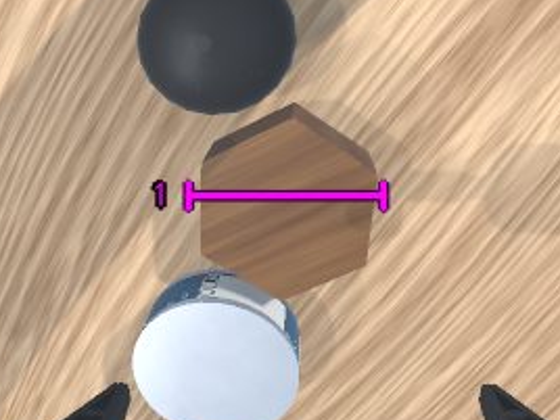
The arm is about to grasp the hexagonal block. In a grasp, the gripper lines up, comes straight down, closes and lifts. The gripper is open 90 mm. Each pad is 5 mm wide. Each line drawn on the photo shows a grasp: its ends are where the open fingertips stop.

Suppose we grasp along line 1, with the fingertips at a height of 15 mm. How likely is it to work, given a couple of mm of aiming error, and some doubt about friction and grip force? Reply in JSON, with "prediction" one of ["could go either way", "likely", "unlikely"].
{"prediction": "likely"}
